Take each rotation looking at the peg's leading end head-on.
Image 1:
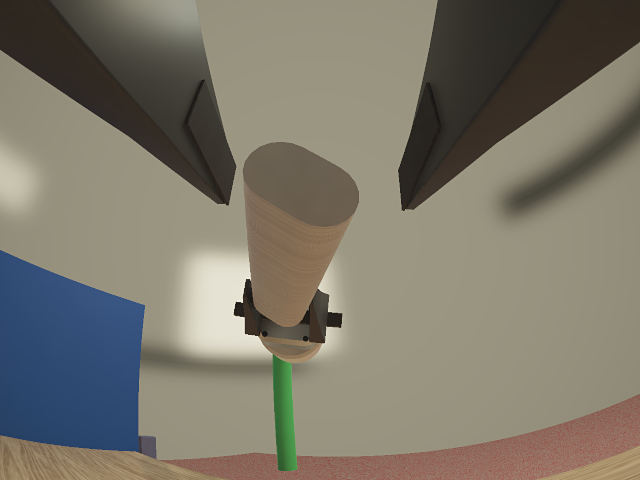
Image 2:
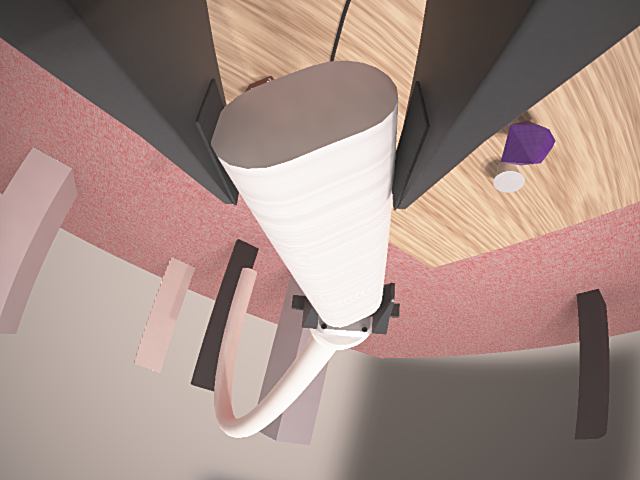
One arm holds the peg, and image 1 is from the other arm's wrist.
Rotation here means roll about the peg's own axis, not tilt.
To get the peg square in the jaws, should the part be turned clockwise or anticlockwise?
anticlockwise
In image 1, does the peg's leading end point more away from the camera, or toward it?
toward
